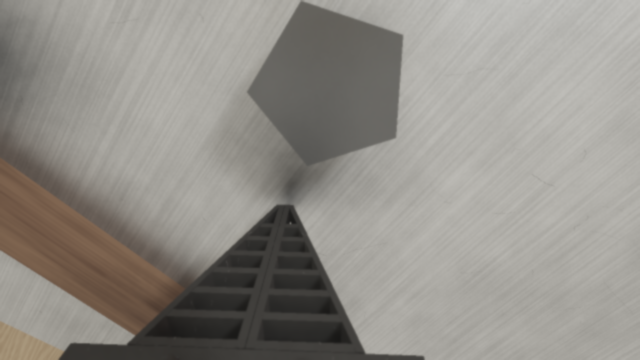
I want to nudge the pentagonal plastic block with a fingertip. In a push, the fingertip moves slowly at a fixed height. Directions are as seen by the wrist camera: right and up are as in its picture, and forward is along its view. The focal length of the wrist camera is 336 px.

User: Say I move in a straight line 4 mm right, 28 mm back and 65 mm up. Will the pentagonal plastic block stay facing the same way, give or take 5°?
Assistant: No.

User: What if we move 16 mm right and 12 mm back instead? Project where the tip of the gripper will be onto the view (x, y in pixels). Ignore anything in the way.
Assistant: (319, 214)

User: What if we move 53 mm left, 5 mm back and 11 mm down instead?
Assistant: (169, 235)
